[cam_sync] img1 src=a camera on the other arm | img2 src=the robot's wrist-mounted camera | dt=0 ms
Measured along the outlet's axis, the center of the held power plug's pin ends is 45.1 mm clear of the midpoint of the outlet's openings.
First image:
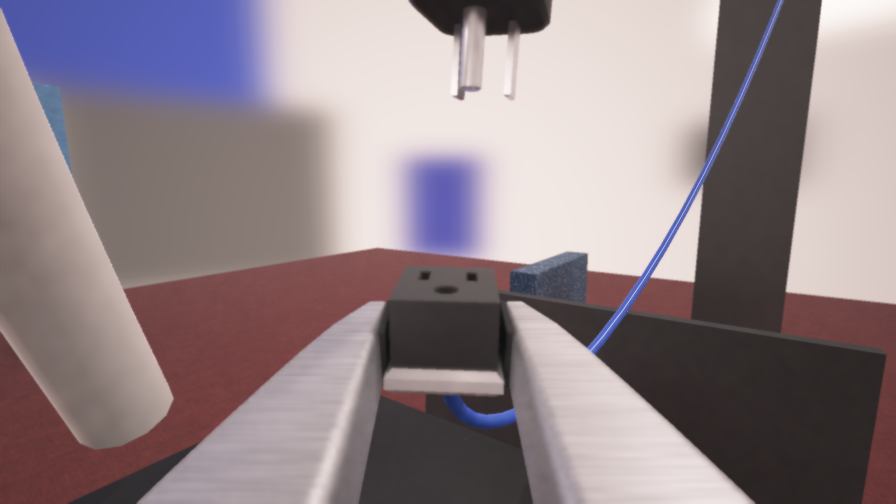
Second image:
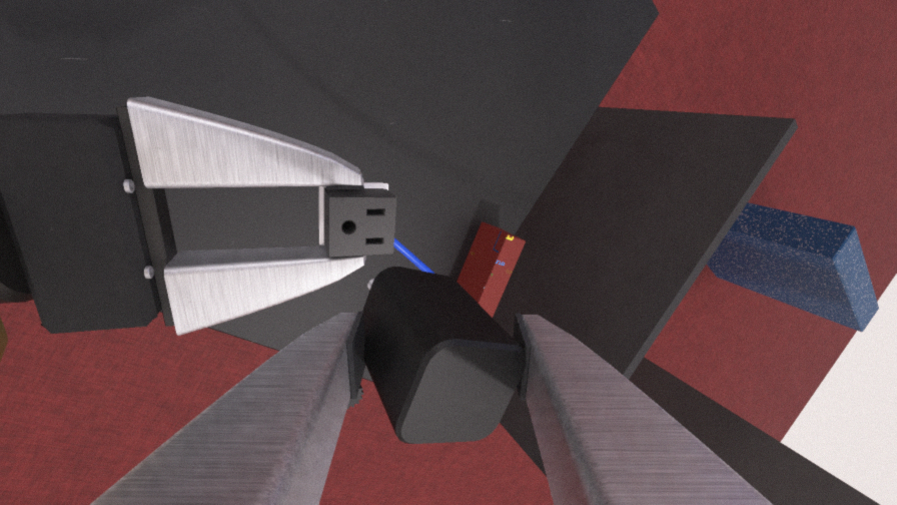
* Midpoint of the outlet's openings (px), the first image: [447, 281]
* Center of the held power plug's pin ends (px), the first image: [477, 95]
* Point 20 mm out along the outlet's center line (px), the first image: [447, 204]
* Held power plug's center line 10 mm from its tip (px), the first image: [480, 47]
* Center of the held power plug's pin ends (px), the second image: [391, 286]
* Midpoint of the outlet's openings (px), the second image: [363, 227]
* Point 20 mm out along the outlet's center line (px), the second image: [374, 243]
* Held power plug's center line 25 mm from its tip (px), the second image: [418, 326]
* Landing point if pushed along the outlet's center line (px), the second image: [362, 241]
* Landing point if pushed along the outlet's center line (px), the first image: [472, 282]
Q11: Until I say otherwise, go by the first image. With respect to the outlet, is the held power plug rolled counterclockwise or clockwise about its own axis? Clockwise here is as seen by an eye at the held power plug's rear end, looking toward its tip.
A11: Clockwise
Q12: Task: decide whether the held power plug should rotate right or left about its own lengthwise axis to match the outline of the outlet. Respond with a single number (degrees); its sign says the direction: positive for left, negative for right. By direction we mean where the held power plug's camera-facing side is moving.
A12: -16
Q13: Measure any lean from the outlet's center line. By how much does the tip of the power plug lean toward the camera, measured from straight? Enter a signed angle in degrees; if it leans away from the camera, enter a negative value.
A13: 3°
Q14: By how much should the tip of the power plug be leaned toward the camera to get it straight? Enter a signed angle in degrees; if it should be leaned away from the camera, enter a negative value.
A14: -3°
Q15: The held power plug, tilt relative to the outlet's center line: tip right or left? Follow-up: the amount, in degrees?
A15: 2 degrees left
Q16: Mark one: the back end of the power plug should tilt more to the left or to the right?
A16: left
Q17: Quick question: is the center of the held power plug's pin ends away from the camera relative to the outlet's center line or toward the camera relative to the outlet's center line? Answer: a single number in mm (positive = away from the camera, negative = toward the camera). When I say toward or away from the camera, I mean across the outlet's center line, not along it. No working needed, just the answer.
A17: -0.2
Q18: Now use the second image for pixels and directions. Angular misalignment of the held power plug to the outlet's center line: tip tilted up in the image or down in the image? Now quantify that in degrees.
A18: 3 degrees up
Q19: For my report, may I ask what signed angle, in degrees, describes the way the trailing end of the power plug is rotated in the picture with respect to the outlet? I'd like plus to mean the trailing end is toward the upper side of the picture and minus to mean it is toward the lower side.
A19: -3°
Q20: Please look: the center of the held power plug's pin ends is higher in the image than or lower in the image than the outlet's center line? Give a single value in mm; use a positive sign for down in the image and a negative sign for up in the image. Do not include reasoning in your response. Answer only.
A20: 6.5
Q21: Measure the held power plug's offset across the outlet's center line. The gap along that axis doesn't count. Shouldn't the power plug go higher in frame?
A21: Yes
